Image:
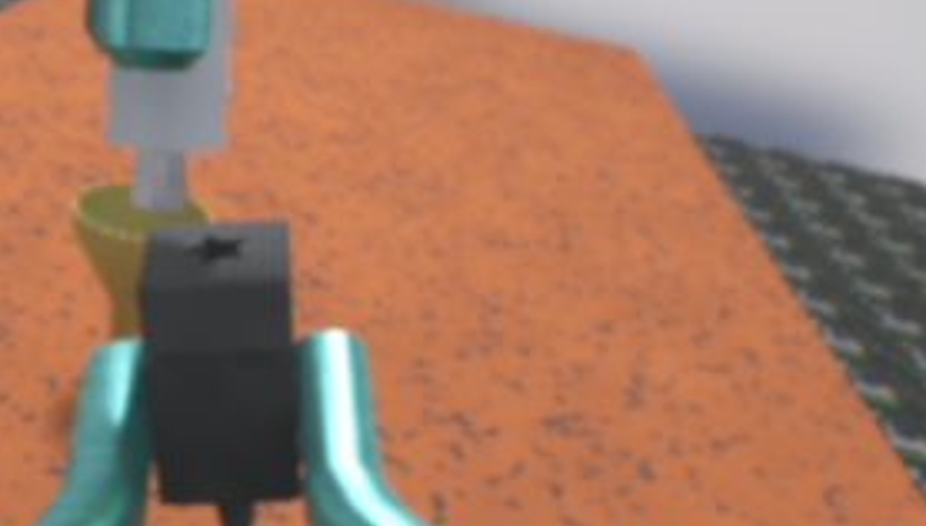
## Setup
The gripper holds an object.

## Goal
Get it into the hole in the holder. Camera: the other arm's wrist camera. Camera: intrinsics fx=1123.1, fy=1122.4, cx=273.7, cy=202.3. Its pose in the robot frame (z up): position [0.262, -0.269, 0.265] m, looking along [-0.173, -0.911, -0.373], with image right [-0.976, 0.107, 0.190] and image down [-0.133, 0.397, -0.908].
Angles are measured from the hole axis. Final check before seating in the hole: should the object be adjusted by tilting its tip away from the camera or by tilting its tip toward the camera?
It should be adjusted by tilting its tip 10° away from the camera.
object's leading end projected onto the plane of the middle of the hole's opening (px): (163, 236)
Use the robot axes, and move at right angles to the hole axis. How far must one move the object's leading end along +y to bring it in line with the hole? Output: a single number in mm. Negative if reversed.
3.8
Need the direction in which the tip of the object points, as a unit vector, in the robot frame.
[-0.09, 0.19, -0.98]
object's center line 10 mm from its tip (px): (166, 95)
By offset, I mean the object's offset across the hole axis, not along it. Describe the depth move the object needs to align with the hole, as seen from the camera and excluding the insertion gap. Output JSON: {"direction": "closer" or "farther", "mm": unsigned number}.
{"direction": "closer", "mm": 3.8}
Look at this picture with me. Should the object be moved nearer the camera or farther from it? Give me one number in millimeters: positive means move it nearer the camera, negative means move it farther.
+3.8 mm
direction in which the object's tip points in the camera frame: [-0.07, 0.97, 0.21]
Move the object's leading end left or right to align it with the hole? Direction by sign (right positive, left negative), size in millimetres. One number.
4.6
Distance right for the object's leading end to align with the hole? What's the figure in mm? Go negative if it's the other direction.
4.6
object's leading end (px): (160, 205)
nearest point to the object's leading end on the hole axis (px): (213, 218)
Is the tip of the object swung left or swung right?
It's swung left.
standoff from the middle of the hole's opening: 3.0 mm
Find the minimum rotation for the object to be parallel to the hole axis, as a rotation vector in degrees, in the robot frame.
[-10, 8, 3]
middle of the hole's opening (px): (216, 249)
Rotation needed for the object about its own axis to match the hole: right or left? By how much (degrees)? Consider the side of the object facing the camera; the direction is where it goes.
Unclear from this view: probably between 22 degrees left and 7 degrees right. I'd look again from closer, or from another side.
